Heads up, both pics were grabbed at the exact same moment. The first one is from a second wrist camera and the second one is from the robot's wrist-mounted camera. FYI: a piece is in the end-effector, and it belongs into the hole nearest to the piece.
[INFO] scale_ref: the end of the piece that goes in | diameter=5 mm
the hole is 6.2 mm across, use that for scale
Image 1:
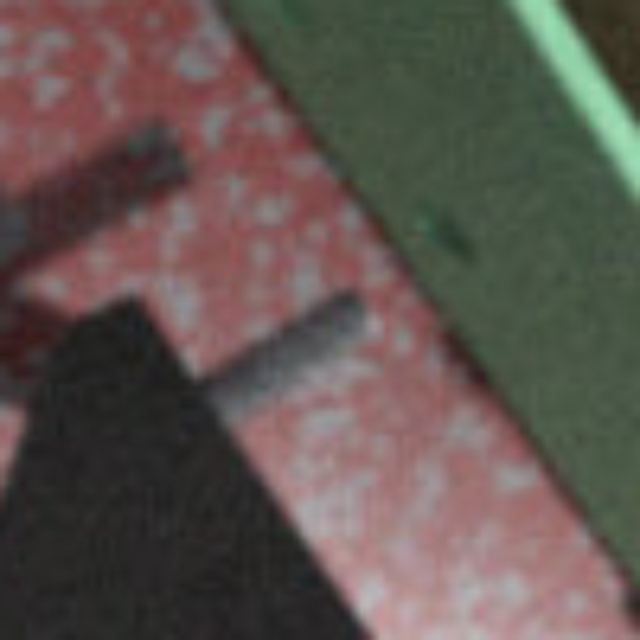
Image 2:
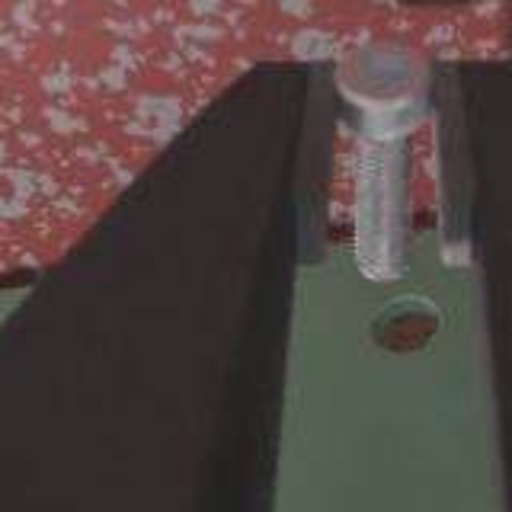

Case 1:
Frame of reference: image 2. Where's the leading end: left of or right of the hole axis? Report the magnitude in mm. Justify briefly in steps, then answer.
Leading end at [383, 260], hole at [404, 324]
Gap along the axis ≈ 9.3 mm
Pushed straight in, it lands at [404, 324]
Its miss has a component of 0.1 px left
Scale that way ≈ 10.74 px/mm
Offset = 0.1 / 10.74 = 0.0 mm
=> 0.0 mm
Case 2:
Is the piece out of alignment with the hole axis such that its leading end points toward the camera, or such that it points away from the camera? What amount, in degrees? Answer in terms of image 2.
away, 4°
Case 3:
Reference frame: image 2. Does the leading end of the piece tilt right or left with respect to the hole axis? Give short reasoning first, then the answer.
Leading end at [383, 260]
20 mm back along its center line: [383, 97]
If it were straight, that would be at [331, 99]
The difference has a component of 50.1 px right
At about 12.69 px/mm, that's 50.1 / 12.69 = 3.9 mm
Its tail end leans asin(3.9 / 20) = 11° that way, so its leading end points left
=> left
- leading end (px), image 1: [359, 312]
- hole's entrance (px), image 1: [445, 233]
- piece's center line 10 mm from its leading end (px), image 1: [254, 378]
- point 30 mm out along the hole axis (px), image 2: [329, 92]
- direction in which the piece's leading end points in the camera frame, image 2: [0.00, 0.71, 0.71]
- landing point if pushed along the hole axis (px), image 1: [445, 233]
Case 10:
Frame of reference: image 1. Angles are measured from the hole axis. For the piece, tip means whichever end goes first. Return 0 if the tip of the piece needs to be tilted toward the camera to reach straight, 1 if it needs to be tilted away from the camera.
0
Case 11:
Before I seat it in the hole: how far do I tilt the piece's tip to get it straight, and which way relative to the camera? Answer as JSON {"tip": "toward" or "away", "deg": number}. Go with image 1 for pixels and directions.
{"tip": "toward", "deg": 7}
